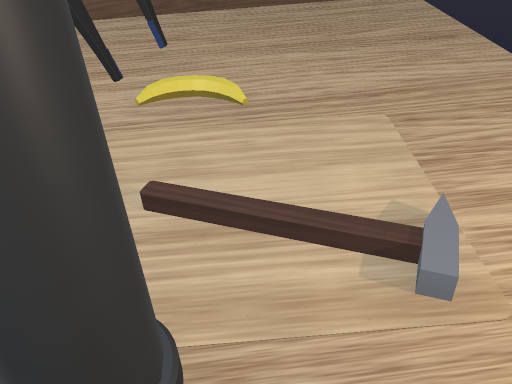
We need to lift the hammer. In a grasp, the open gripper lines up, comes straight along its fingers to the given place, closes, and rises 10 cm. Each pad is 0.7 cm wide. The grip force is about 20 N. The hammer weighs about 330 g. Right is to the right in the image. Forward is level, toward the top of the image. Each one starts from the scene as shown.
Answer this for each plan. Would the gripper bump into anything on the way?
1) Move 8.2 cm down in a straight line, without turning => Yes
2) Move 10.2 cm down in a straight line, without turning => Yes
